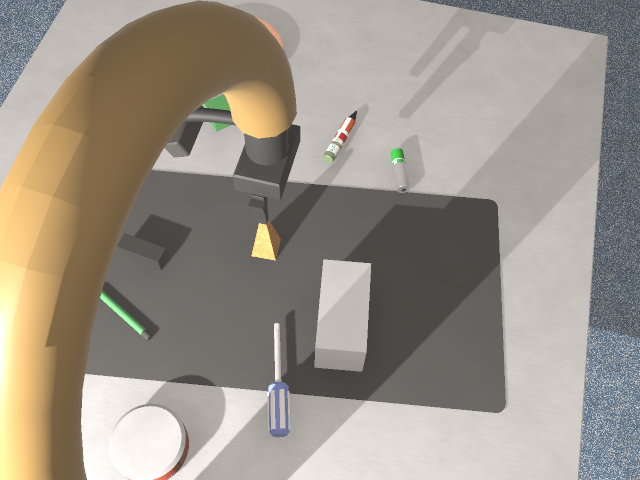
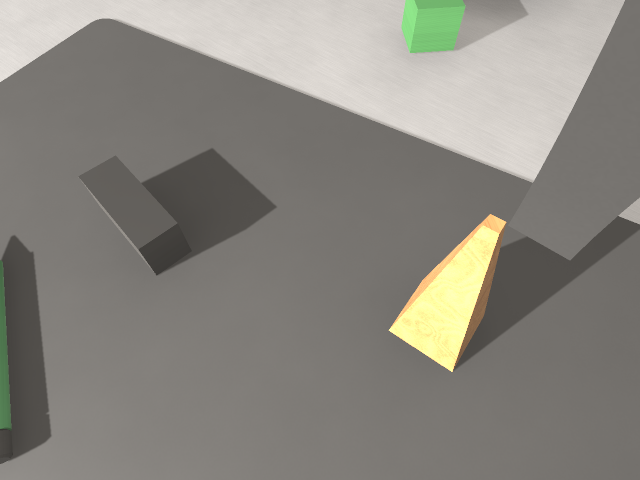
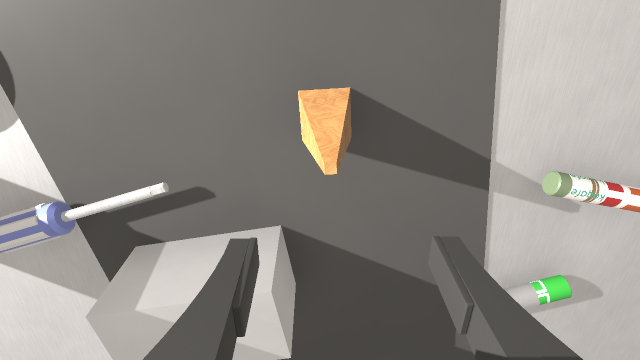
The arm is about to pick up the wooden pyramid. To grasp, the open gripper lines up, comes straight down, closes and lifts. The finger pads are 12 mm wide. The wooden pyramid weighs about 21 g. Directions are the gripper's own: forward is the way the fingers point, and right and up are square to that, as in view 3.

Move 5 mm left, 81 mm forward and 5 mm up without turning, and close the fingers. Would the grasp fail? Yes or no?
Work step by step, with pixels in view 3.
Open fingertips: [269, 149] and [380, 149]
Their height above the table: 46 mm
Way in: clear.
The fingers overlap it by 37 mm from their tips.
Width at the pads: 17 mm
Once gripped, the pads press on it about 10° from head-on.
Weight: about 21 g
Center of mass: [326, 126], 4 mm horizontally from the middle of where it's gripped
The pads can hold that.
Answer: No

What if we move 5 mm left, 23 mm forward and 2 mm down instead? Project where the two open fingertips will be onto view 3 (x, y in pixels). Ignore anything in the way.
[254, 220] and [400, 219]

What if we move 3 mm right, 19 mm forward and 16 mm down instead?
[275, 252] and [419, 250]
